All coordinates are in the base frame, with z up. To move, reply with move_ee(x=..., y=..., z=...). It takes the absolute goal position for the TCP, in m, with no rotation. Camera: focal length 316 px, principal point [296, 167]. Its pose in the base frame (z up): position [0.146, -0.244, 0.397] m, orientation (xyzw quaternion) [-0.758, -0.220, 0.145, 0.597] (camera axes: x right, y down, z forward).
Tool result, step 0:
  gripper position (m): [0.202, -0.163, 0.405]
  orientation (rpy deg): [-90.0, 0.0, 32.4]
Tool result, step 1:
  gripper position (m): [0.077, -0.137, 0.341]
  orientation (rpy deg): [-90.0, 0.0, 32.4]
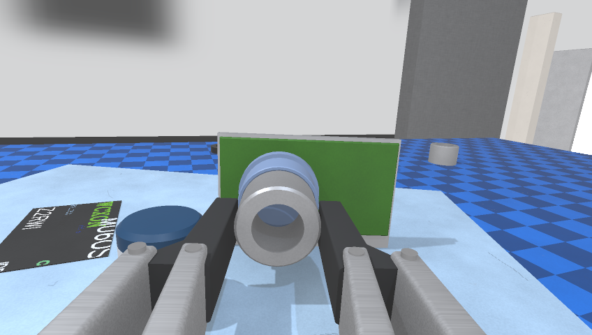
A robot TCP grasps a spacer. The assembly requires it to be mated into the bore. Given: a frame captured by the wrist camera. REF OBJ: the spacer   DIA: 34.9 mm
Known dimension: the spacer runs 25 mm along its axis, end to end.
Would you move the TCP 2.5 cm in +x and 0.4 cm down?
move_ee(x=0.102, y=-0.137, z=0.337)

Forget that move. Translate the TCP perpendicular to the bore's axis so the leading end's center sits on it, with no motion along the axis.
move_ee(x=0.077, y=-0.137, z=0.341)

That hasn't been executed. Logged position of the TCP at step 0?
[0.202, -0.163, 0.405]
